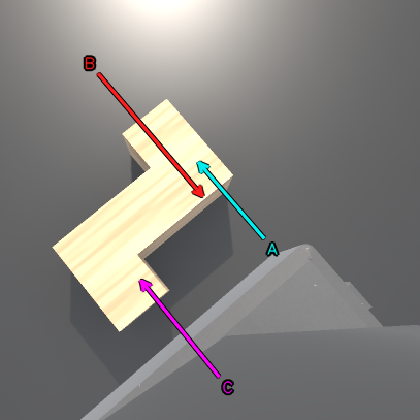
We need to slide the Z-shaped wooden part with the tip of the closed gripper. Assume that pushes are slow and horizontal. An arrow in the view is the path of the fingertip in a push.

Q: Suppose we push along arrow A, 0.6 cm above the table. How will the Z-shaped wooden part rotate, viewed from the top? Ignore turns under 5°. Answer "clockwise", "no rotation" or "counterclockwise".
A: counterclockwise
